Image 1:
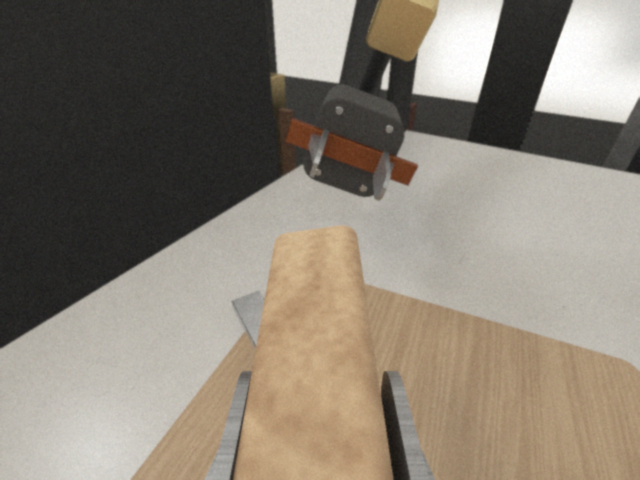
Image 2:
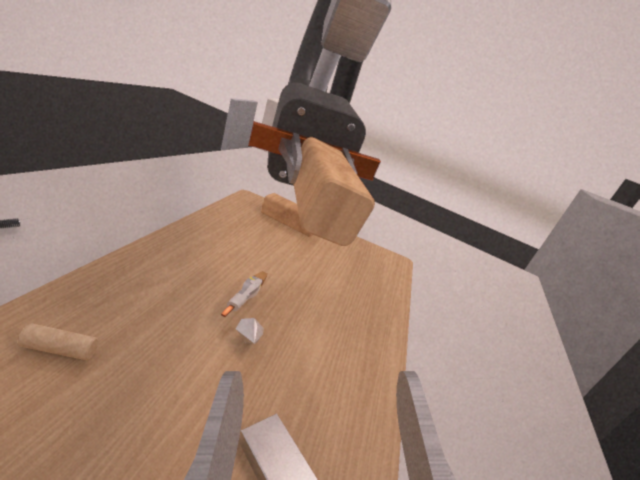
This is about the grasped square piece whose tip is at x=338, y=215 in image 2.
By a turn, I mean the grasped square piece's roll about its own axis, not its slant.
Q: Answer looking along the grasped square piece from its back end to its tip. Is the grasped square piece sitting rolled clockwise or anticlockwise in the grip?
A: Anticlockwise
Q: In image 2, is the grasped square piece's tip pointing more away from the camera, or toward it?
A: Toward
